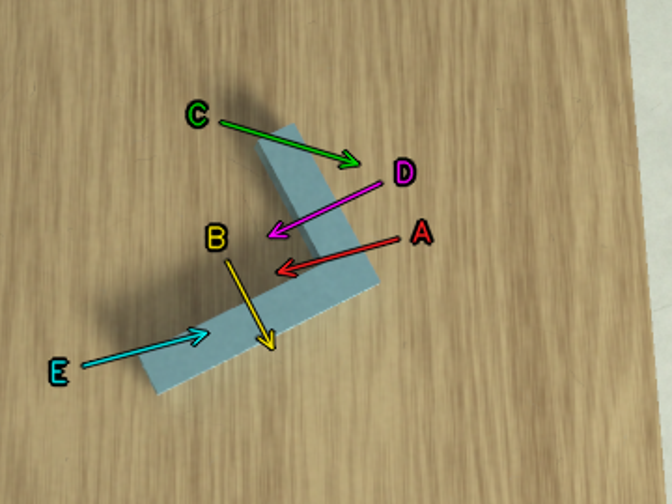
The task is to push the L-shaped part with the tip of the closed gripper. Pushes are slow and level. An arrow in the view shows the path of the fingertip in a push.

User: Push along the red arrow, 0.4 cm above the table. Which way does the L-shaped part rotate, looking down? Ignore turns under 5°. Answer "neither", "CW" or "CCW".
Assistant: neither
